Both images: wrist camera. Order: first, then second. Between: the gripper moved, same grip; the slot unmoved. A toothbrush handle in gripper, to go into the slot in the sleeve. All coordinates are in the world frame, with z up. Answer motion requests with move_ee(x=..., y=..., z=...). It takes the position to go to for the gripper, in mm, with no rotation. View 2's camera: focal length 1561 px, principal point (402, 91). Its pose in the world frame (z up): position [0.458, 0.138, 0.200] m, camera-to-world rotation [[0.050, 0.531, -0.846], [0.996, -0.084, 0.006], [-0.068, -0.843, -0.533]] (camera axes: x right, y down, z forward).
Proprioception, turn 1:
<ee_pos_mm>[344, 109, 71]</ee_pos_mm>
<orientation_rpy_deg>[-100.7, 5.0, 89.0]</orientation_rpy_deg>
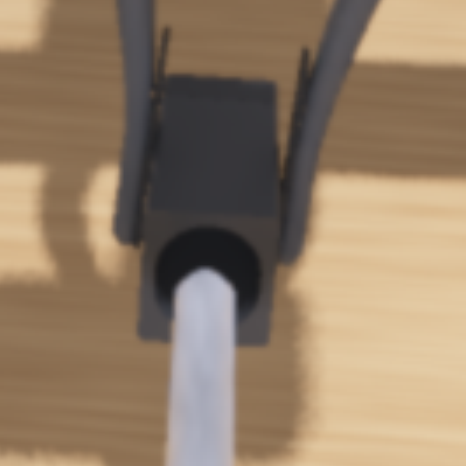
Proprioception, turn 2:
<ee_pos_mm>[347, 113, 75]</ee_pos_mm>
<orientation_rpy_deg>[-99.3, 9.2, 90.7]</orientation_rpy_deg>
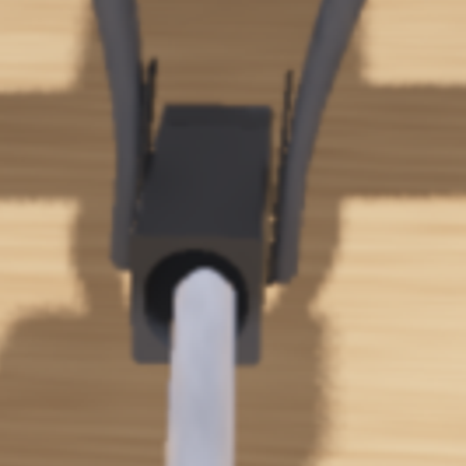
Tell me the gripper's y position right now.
113 mm
